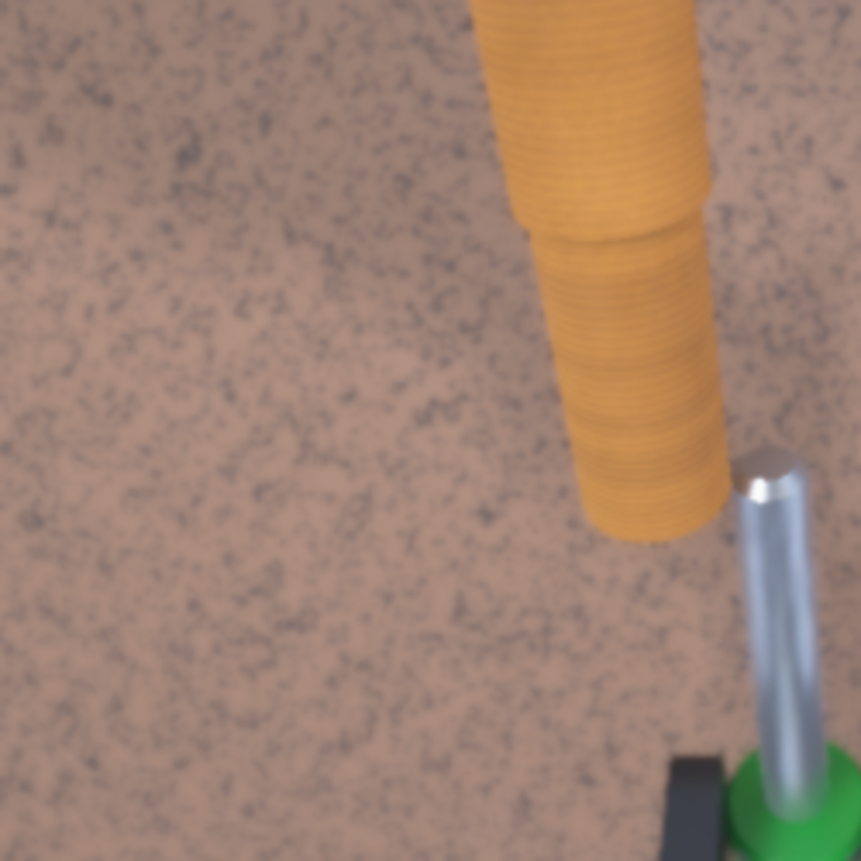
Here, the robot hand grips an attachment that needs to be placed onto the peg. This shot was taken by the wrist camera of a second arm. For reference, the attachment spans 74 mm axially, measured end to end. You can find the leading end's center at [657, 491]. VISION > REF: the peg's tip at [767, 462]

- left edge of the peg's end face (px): [740, 466]
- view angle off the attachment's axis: 48°
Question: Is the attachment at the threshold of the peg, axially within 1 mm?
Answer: yes
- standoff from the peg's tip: 0 mm
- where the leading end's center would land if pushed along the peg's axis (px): [657, 493]
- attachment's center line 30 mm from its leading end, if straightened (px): [584, 29]
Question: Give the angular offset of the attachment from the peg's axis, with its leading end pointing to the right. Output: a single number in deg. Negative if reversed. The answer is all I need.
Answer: 0
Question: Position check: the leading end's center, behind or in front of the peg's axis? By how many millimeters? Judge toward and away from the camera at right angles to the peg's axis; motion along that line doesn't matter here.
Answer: in front, 2 mm
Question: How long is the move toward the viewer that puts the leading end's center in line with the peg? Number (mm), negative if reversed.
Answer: -2
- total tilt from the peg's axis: 1°
